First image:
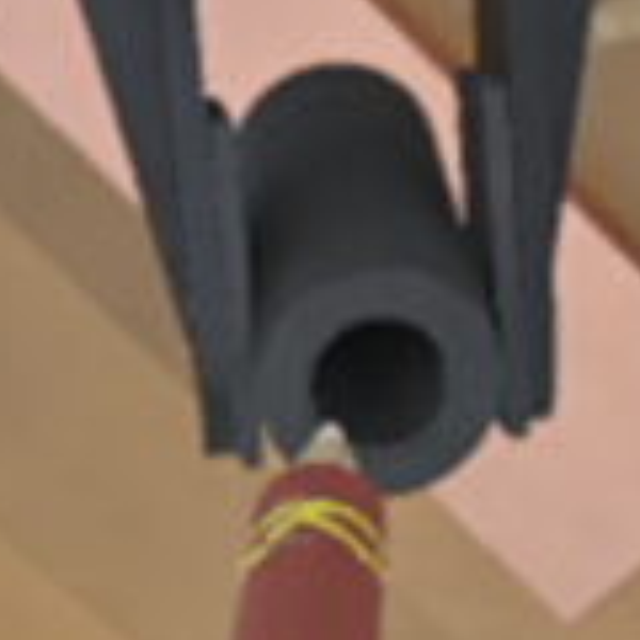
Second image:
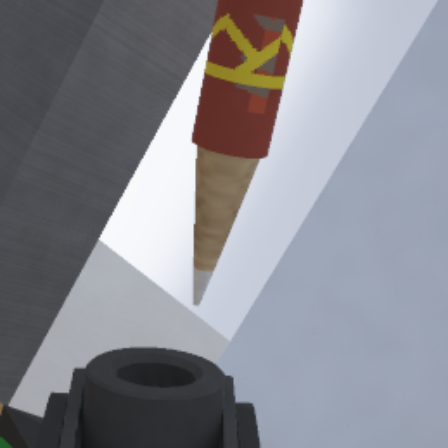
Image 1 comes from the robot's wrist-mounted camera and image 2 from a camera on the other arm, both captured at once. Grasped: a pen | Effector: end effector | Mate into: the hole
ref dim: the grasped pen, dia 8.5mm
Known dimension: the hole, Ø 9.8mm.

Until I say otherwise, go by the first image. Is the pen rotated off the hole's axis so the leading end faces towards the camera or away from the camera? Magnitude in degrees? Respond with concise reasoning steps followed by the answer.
Leading end at x=330, y=429
30 mm back along its center line: x=311, y=593
If it were straight, that would be at x=367, y=638
The difference has a component of 53.3 px towards the camera
At about 15.01 px/mm, that's 53.3 / 15.01 = 3.6 mm
Its rear end leans asin(3.6 / 30) = 7° that way, so its leading end points away from the camera
=> 7° away

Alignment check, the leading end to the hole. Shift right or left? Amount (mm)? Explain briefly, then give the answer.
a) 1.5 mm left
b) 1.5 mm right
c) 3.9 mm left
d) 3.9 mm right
Leading end at x=330, y=429, hole at x=380, y=388
Gap along the axis ≈ 9.1 mm
Pushed straight in, it lands at x=321, y=375
Its miss has a component of 55.8 px left
Scale that way ≈ 14.46 px/mm
Offset = 55.8 / 14.46 = 3.9 mm
=> d

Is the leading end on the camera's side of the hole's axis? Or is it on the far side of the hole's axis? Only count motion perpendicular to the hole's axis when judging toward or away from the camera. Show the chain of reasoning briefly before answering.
The first image: leading end at x=330, y=429, hole at x=380, y=388
The second image: leading end at x=196, y=304, hole at x=156, y=369
Let g be the gap along the axis, d the offset away from the first image's camera, and s the offset to the right in the first image
s ≈ -3.9 mm
In the first image it looks 1.9 mm out along the axis: 0.41 g + 0.91 d + 0.02 s = 1.9
In the second image it looks 8.0 mm out along the axis: 0.94 g + 0.35 d - 0.05 s = 8.0
Solving: g = 9.0 mm, d = -1.9 mm
=> Camera's side
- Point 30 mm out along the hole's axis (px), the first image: x=422, y=583
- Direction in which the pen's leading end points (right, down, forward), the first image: [0.11, -0.48, 0.87]
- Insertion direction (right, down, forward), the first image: [0.00, -0.57, 0.82]
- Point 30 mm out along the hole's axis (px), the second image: x=175, y=117
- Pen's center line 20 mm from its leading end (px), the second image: x=231, y=135
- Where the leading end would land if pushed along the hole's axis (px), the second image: x=189, y=375

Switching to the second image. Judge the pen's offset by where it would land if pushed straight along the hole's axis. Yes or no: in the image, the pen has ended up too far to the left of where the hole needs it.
No

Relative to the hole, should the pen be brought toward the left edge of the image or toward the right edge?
It should be brought toward the left edge.
